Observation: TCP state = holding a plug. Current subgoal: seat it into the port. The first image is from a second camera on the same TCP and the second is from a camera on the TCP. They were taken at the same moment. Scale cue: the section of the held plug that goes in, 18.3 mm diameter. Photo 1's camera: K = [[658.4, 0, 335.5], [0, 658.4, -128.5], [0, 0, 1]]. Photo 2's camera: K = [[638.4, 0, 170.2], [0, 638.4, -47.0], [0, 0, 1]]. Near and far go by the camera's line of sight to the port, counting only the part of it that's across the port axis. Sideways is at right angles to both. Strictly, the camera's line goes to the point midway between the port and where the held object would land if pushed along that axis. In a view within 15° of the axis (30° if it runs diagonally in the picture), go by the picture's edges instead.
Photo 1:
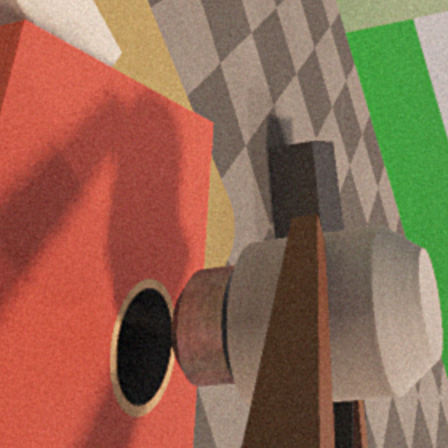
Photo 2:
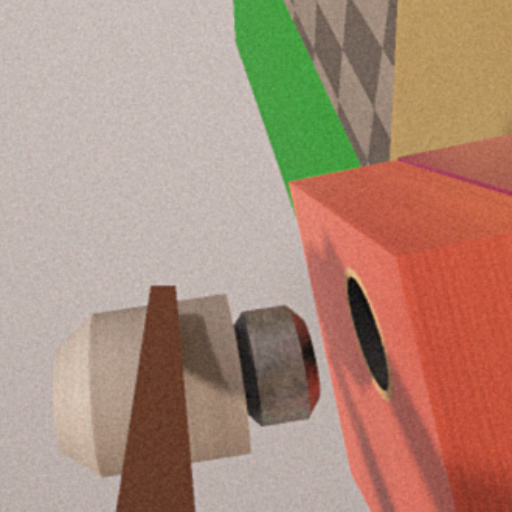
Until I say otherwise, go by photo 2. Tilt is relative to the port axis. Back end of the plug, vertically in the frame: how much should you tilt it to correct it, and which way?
3°, down

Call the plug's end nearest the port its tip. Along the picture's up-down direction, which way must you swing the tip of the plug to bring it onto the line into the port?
Upward

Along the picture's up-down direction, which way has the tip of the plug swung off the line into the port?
Downward

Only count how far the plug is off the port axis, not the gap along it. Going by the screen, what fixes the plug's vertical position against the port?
Bring it higher

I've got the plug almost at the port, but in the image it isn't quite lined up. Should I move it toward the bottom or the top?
top

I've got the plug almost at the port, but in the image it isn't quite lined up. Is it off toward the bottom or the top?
bottom

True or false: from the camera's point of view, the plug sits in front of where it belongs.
False

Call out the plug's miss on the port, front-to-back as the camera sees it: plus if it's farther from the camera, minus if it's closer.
+3.0 mm
